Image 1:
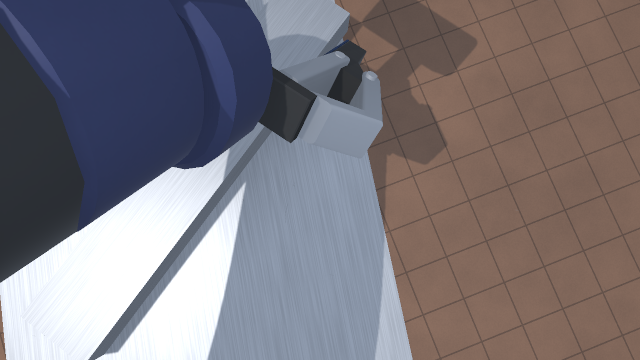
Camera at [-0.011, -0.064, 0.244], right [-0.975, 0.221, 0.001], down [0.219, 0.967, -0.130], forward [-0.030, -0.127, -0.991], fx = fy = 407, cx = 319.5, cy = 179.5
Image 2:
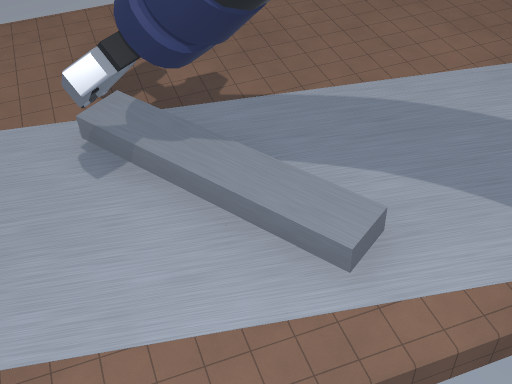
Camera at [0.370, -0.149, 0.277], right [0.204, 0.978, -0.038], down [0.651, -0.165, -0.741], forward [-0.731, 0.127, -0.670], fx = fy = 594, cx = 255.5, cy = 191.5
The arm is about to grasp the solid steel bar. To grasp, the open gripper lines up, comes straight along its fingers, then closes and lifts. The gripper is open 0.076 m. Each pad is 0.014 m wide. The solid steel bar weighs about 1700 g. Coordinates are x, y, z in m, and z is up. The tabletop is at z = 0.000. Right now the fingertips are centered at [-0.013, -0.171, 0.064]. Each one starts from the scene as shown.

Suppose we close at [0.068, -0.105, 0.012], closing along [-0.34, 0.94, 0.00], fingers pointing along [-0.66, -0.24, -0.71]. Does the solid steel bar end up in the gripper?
No

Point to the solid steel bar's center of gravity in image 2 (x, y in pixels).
[216, 168]

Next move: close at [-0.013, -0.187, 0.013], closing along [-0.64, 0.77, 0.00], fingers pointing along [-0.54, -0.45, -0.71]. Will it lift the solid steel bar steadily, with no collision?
No.
